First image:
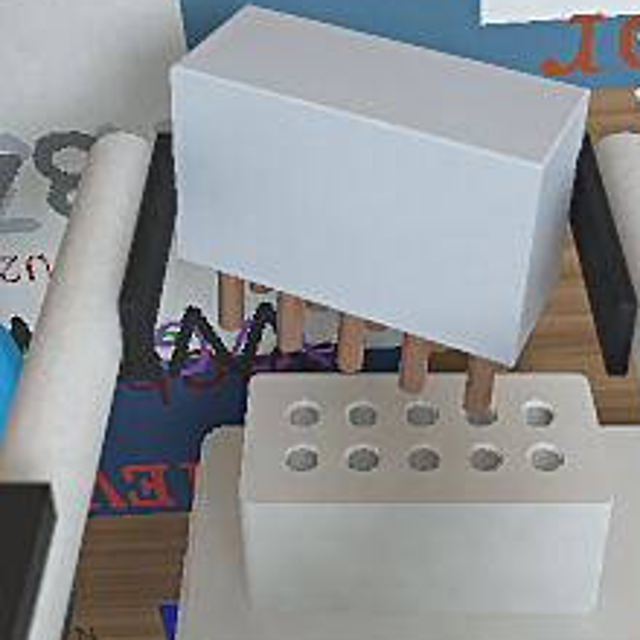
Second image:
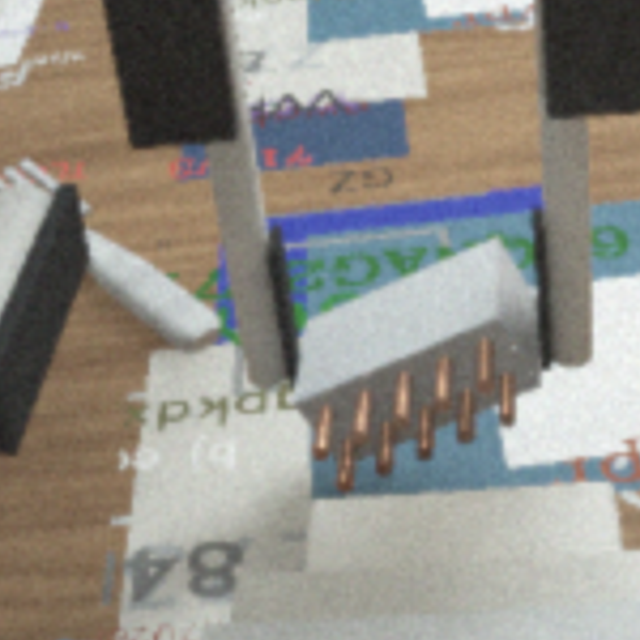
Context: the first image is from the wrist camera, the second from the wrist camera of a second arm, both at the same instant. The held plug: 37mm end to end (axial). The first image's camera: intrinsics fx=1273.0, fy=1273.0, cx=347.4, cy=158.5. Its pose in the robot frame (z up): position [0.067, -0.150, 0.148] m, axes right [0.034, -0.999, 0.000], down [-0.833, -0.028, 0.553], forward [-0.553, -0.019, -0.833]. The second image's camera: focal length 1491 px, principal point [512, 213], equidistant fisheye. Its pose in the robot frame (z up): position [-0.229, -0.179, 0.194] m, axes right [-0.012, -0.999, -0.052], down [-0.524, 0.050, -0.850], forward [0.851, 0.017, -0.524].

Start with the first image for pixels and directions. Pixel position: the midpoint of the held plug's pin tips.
[363, 343]
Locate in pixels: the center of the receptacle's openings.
[422, 434]
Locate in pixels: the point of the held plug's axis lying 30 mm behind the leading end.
[376, 134]
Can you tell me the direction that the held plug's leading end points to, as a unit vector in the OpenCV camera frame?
[-0.04, 0.83, 0.55]
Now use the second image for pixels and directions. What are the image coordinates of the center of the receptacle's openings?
[465, 545]
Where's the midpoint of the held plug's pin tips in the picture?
[412, 438]
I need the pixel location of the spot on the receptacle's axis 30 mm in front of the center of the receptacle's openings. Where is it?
[462, 426]
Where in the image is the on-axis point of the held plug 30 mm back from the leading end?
[420, 334]
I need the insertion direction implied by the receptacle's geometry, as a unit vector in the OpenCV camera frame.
[0.05, 0.52, -0.85]
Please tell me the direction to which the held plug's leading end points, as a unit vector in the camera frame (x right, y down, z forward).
[0.00, 0.52, -0.85]
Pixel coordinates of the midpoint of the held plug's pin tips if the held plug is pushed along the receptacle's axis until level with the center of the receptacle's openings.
[411, 524]
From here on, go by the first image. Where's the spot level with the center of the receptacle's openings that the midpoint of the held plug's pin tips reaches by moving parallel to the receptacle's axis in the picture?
[362, 465]
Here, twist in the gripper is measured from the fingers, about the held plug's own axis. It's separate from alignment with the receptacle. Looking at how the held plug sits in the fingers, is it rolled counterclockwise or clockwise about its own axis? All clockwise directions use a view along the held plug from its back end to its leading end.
clockwise
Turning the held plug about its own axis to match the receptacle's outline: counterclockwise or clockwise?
counterclockwise
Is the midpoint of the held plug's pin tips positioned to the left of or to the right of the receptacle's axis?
left
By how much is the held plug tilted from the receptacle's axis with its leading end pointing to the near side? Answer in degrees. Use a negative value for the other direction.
0
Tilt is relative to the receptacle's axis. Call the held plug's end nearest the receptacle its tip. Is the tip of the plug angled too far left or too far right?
Too far left
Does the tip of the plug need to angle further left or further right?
Further right
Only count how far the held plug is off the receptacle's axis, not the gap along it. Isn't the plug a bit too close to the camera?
Yes
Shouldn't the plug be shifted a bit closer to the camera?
No
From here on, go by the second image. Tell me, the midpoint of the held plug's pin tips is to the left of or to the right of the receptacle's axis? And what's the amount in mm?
left, 9 mm
